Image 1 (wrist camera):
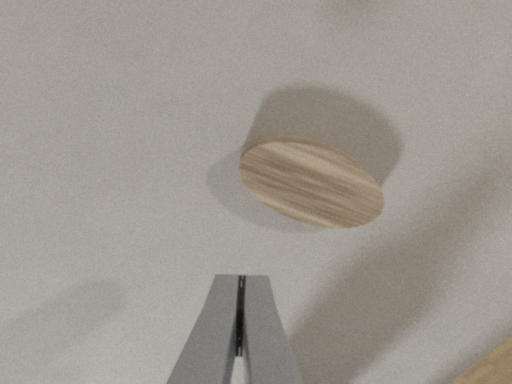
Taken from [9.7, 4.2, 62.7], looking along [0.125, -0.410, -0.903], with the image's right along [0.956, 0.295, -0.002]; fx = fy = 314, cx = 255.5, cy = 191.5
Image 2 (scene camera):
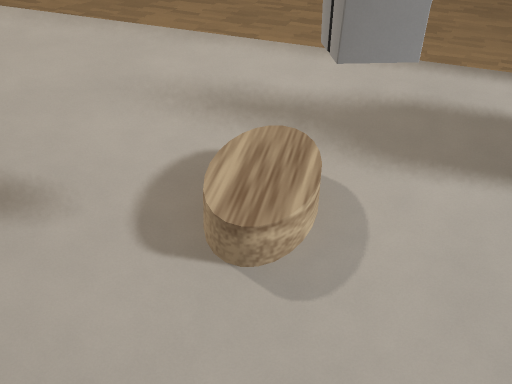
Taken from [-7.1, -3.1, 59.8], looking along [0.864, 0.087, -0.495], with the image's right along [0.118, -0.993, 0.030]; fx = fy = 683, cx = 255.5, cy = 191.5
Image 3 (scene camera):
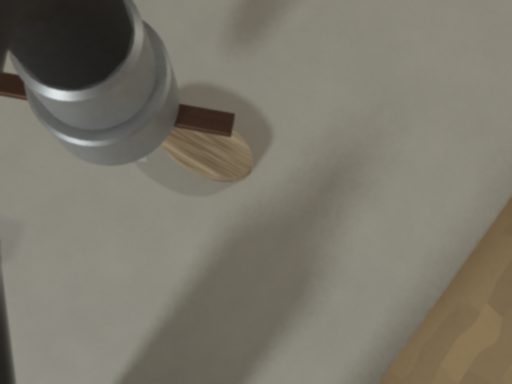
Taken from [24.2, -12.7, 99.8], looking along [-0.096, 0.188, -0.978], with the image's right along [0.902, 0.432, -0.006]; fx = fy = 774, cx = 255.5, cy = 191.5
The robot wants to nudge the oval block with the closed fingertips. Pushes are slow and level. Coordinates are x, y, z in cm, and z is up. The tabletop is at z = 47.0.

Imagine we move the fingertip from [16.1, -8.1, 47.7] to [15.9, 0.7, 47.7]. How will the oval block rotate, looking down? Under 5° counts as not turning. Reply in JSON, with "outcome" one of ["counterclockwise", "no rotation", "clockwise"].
{"outcome": "counterclockwise"}
